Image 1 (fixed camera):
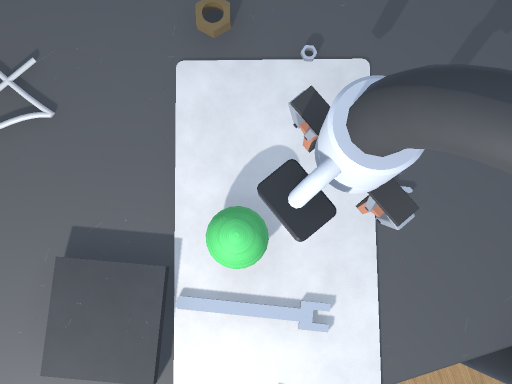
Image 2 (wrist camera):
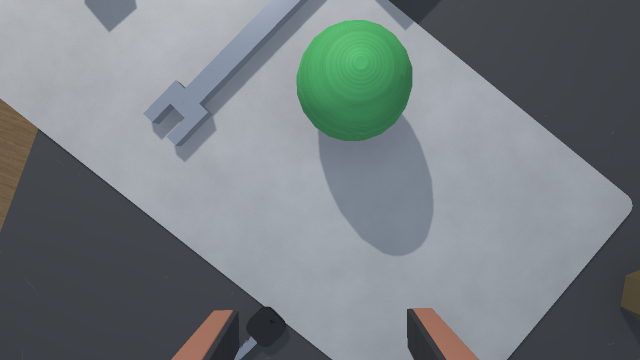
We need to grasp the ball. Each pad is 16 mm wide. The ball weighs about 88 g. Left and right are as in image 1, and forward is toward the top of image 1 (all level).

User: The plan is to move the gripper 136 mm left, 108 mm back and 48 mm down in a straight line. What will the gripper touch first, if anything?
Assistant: The ball
